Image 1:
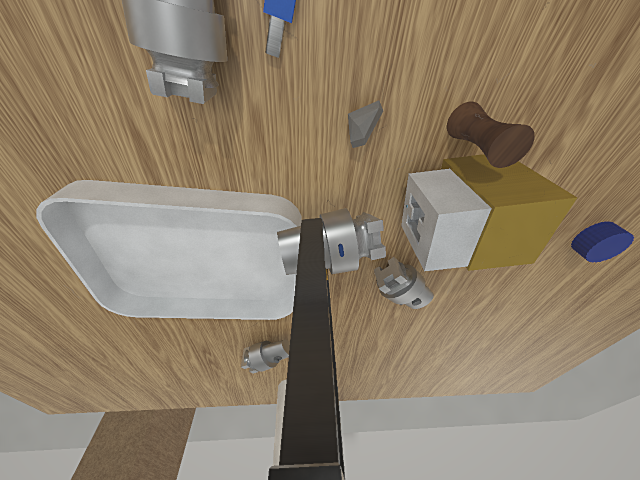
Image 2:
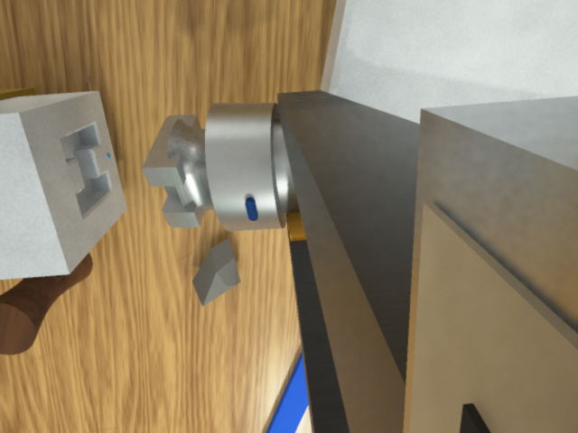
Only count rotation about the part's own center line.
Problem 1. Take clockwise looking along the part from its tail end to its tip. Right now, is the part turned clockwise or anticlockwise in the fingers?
anticlockwise

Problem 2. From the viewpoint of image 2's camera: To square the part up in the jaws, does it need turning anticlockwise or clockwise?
clockwise

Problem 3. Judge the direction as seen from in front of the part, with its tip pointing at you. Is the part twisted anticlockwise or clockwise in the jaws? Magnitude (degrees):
24° clockwise

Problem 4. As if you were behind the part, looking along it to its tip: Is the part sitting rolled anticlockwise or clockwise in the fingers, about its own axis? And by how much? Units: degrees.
24° anticlockwise
